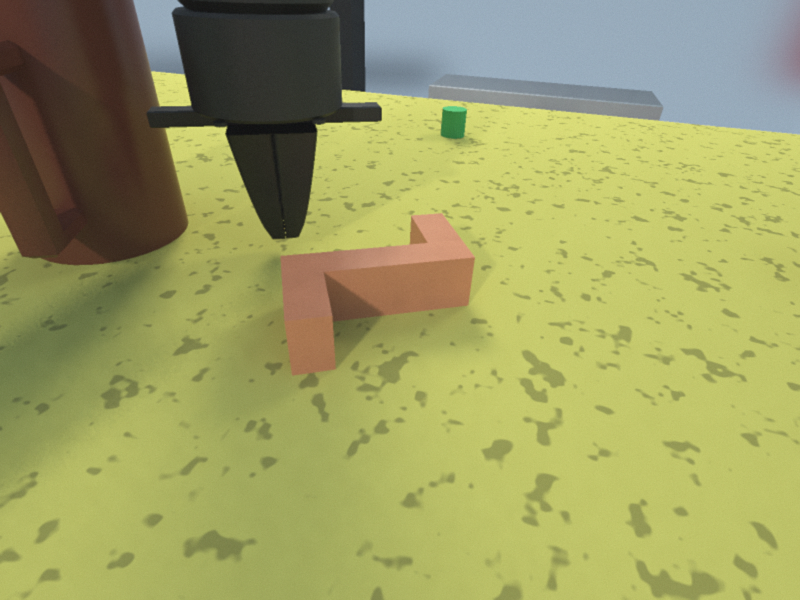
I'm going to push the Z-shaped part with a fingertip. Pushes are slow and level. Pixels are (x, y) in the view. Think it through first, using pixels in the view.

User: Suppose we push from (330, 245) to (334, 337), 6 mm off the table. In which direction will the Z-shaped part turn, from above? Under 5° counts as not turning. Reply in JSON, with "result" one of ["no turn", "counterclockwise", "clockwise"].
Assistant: Center of mass: (378, 281)
Looking along the push, its line passes 18 mm right of the center of mass.
Pushing on the right turns it counterclockwise.
Answer: {"result": "counterclockwise"}
